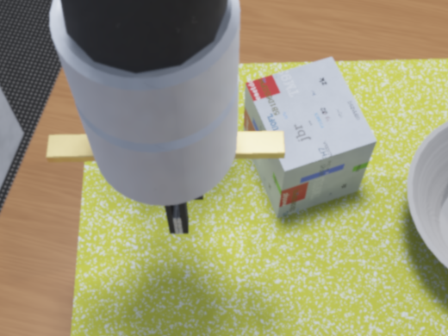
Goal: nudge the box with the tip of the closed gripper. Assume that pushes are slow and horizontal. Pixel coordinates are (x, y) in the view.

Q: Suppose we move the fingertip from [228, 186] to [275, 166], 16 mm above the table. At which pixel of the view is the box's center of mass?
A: [304, 139]

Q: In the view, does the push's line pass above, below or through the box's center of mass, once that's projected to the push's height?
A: Through it

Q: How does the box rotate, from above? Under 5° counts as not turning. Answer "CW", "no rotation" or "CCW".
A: no rotation
